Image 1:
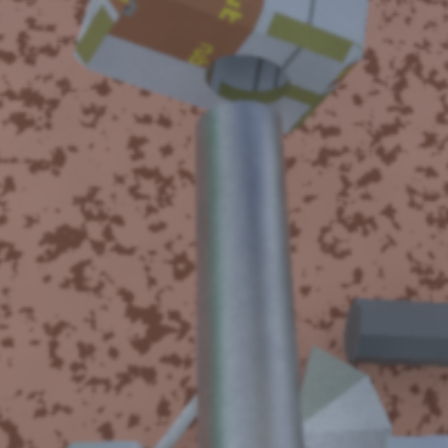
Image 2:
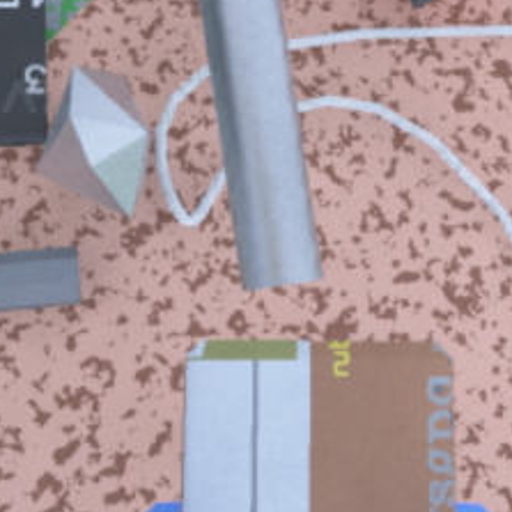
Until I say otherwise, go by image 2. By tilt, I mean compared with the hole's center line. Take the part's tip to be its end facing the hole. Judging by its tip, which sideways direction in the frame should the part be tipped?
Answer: Left
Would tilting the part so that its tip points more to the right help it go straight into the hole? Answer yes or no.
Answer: no
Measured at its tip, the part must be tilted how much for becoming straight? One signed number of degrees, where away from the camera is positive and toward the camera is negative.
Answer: -5°
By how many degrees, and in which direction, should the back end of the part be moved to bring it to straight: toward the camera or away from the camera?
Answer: 5°, away from the camera
